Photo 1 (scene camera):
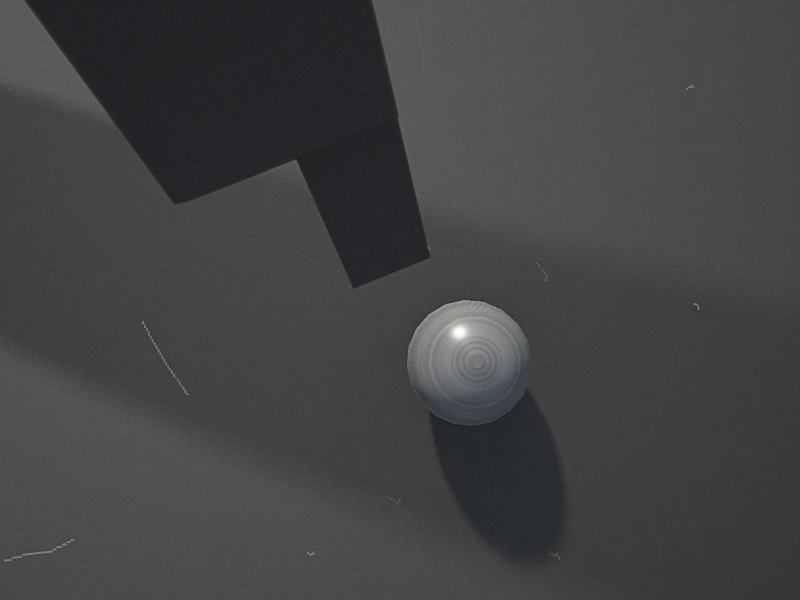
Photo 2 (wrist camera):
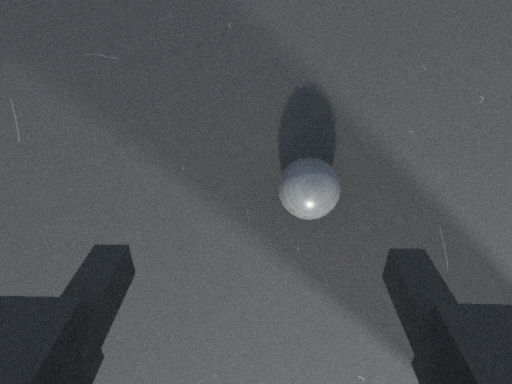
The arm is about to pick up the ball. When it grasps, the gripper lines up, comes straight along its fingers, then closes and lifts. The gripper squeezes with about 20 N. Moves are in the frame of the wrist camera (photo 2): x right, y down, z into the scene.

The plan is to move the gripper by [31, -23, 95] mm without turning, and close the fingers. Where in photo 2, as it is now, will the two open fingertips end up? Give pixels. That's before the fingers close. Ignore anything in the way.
[239, 190] and [376, 192]

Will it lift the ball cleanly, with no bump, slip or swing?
Yes

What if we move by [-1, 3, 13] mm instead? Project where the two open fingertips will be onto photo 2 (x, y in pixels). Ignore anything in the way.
[142, 259] and [367, 262]

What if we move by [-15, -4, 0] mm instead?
[87, 247] and [339, 250]

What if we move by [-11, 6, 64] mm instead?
[156, 246] and [316, 248]

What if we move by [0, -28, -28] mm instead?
[91, 167] and [429, 170]

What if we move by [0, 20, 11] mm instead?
[143, 306] and [372, 309]

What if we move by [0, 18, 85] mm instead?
[185, 260] and [329, 262]
